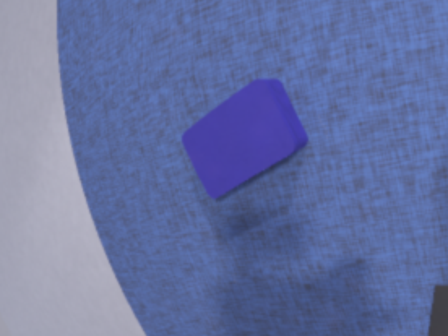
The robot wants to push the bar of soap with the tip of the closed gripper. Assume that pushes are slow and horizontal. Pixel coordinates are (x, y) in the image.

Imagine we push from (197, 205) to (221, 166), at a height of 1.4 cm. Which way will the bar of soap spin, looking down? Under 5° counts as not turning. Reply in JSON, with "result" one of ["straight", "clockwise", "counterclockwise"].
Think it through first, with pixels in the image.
In the image, it goes mostly up.
The center of mass is at (241, 139).
The push's line passes through the center of mass.
Pushing up, through the center of mass, slides it with almost no turn.
Answer: {"result": "straight"}
